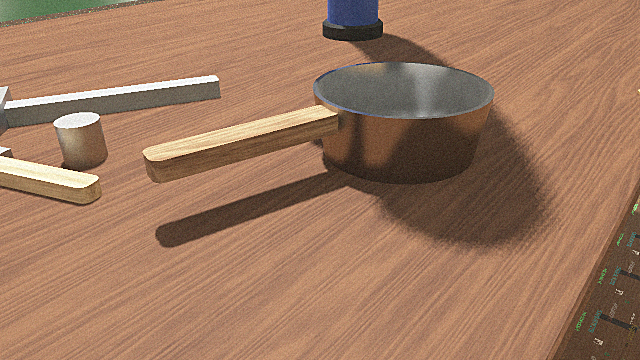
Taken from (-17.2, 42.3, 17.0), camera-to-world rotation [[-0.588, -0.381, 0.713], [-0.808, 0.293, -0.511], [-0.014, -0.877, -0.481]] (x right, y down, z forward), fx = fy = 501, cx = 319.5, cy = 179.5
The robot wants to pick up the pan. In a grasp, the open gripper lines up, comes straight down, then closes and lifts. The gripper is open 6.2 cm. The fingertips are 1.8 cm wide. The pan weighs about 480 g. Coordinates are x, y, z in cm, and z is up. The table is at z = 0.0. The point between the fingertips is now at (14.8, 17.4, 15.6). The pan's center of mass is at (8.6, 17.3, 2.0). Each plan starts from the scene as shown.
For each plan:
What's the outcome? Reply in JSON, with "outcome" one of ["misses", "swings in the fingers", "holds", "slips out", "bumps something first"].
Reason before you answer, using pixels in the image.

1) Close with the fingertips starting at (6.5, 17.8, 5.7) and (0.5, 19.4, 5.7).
Open fingertips: (407, 90) and (460, 121)
Their height above the table: 5.7 cm
Way in: clear.
Between the pads: nothing. They close 0.5 cm short of it.
Answer: {"outcome": "misses"}

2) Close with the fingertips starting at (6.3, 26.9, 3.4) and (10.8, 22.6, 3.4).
Open fingertips: (301, 155) and (316, 118)
Their height above the table: 3.4 cm
Way in: a finger hits the pan at (314, 94).
Answer: {"outcome": "bumps something first"}
